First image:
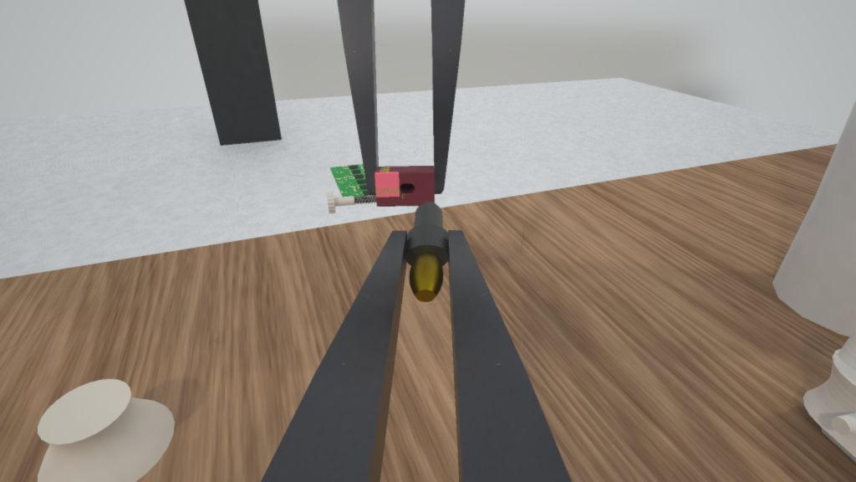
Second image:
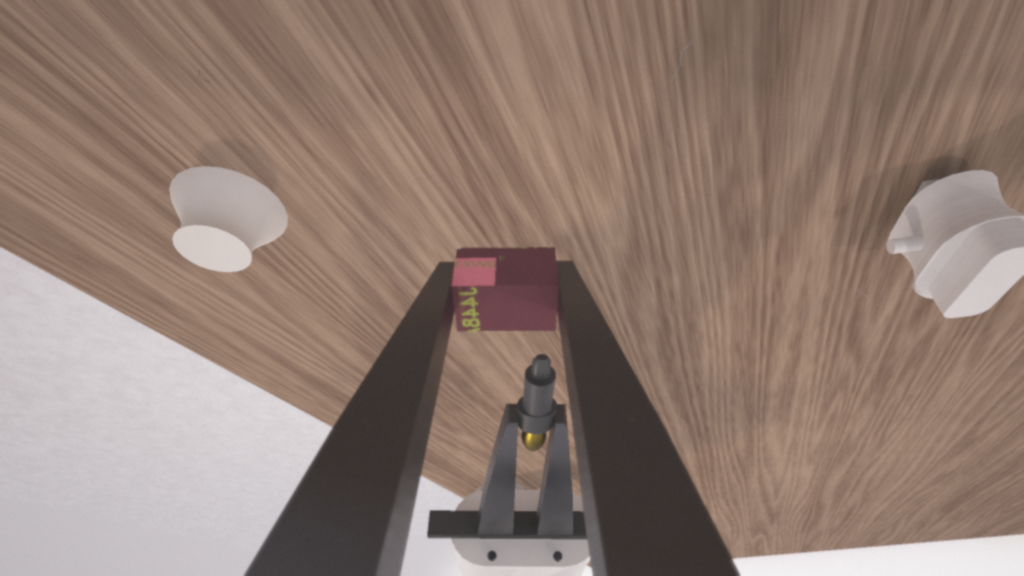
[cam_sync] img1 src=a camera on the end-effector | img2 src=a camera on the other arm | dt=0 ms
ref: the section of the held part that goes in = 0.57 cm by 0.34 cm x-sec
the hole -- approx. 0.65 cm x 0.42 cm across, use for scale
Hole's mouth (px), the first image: (407, 188)
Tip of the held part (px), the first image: (429, 204)
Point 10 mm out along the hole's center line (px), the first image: (406, 193)
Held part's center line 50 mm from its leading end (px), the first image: (426, 270)
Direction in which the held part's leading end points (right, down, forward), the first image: [0.01, -0.46, 0.89]
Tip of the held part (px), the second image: (542, 357)
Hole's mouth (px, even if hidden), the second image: (510, 313)
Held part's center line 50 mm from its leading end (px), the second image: (534, 432)
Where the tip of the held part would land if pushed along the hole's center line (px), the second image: (544, 308)
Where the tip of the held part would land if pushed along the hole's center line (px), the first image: (428, 192)

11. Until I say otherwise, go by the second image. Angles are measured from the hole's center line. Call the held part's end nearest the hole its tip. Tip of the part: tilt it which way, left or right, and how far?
2° to the left

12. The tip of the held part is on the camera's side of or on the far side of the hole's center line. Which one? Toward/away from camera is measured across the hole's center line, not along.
Far side

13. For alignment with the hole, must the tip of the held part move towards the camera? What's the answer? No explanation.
Yes

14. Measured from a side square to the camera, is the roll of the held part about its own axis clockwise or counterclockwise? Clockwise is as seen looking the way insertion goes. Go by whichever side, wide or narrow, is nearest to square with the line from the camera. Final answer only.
Clockwise

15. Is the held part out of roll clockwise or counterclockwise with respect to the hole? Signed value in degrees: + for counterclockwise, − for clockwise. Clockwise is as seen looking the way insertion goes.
0

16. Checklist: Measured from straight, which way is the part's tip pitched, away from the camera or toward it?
The tip is pitched 7° toward the camera.

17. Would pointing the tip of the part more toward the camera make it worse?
Yes
